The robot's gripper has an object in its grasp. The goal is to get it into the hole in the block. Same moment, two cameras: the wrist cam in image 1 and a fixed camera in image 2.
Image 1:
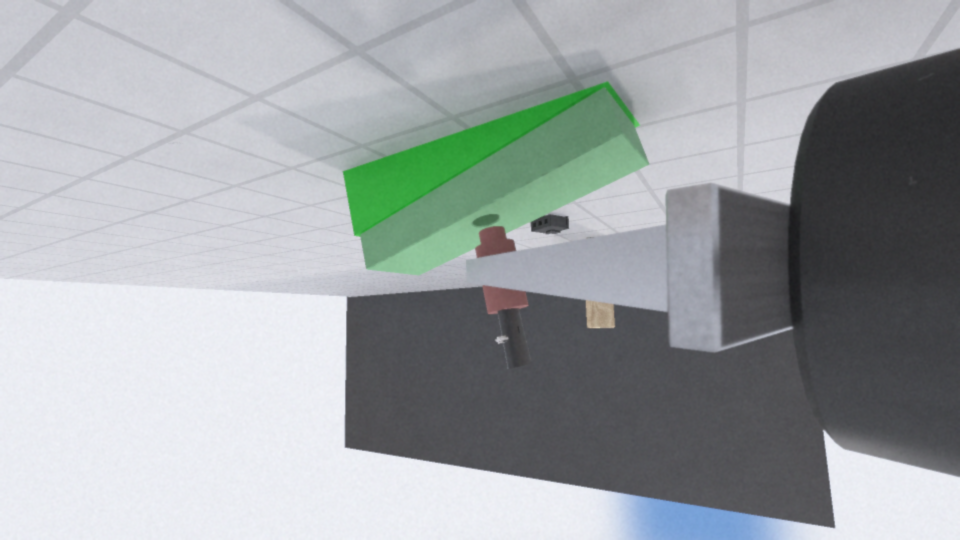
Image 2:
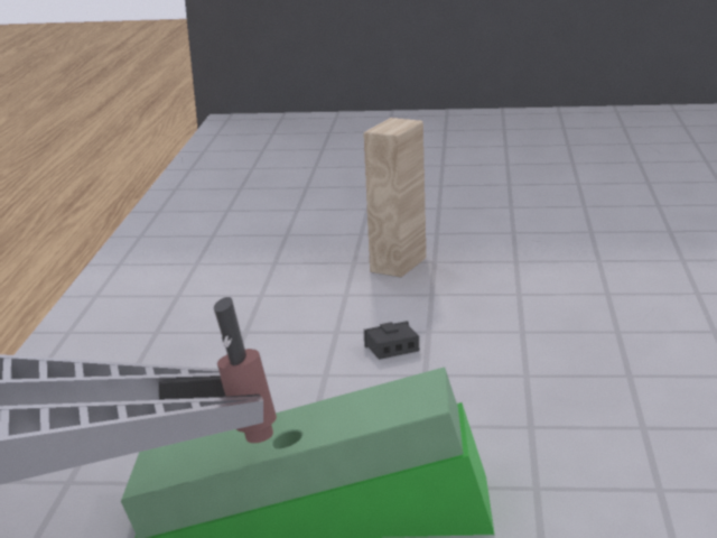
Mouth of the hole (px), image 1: (486, 220)
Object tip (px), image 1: (491, 230)
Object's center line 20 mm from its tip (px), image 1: (502, 282)
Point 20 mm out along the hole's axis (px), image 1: (498, 267)
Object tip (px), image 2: (260, 436)
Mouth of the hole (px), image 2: (286, 438)
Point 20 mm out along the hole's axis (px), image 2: (267, 390)
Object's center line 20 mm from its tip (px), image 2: (245, 384)
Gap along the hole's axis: 8 mm
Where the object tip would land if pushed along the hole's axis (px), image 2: (268, 456)
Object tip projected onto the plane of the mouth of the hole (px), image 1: (485, 209)
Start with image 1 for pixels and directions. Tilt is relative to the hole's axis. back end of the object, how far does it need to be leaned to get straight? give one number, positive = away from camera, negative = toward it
-5°
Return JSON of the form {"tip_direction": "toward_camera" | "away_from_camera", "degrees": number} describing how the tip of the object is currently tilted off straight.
{"tip_direction": "toward_camera", "degrees": 5}
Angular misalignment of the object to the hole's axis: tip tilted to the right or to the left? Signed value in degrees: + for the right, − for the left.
3
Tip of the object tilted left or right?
Right
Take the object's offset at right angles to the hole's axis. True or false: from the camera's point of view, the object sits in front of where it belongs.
True
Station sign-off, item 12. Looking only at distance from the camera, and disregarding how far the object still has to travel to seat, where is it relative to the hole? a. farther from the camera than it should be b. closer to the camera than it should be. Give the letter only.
b
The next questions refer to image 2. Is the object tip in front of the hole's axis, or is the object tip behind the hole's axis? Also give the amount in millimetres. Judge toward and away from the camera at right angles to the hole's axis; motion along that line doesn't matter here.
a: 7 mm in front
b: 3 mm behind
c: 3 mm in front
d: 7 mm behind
a
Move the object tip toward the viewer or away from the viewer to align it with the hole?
Away
